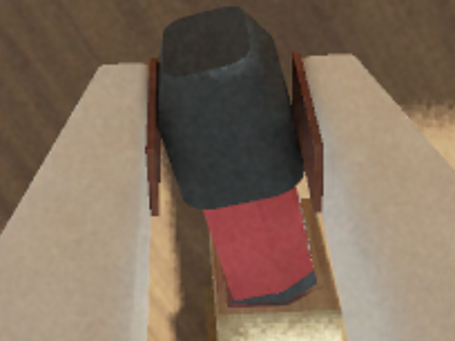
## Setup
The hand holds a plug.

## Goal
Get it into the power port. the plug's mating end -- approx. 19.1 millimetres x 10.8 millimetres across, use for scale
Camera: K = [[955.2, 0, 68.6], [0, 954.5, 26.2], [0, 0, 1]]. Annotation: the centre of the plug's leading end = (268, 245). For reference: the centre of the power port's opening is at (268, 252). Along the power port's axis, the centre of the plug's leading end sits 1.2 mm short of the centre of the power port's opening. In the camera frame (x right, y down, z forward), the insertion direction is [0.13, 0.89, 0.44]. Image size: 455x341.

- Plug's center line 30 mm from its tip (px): (212, 64)
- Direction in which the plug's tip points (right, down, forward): [0.32, 0.85, 0.41]
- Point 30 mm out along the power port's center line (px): (258, 64)
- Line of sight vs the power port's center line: 50.0 degrees
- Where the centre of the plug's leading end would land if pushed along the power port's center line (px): (269, 252)

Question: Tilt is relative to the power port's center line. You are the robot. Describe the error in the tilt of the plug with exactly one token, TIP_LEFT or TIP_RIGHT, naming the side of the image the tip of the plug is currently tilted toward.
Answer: TIP_RIGHT

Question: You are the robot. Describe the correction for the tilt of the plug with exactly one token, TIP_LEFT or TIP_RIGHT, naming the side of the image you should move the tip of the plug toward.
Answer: TIP_LEFT

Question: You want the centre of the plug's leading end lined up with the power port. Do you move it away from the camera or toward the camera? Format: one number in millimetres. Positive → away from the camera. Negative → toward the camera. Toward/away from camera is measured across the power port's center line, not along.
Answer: 0
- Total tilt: 11.3 degrees
